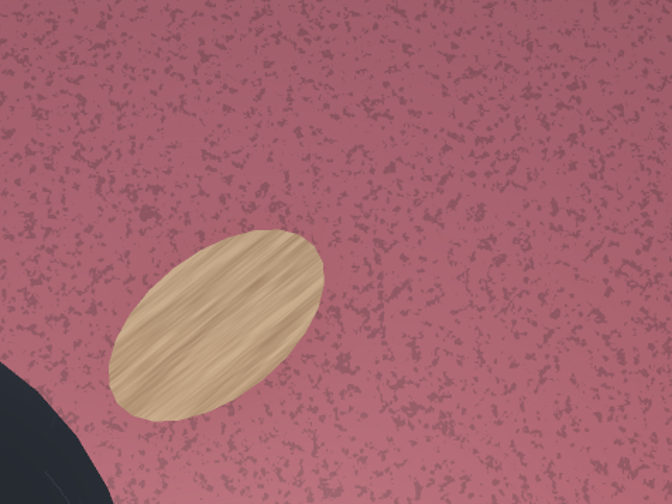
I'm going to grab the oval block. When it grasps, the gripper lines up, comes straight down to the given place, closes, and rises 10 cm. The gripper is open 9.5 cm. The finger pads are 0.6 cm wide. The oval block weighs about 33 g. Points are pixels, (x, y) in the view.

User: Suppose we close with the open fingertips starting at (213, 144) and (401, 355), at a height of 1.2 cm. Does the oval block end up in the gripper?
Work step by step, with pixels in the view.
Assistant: Way in: clear.
The fingers overlap it by 0.8 cm from their tips.
They meet a corner or a slope.
That's too steep for friction to hold.
Answer: No.
